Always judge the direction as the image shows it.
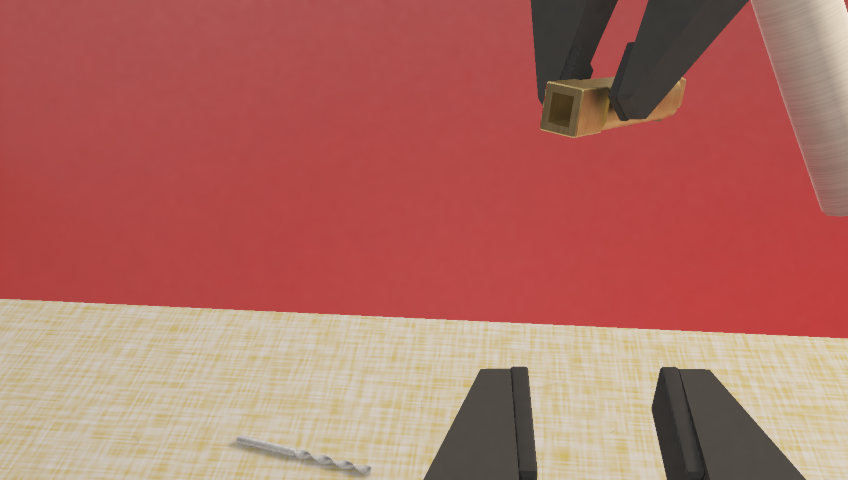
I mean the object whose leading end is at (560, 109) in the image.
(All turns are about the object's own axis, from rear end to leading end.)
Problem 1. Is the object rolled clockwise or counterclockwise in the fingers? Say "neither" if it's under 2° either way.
Clockwise

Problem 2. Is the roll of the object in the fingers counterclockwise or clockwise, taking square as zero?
Clockwise

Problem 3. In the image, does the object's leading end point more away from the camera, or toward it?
Toward
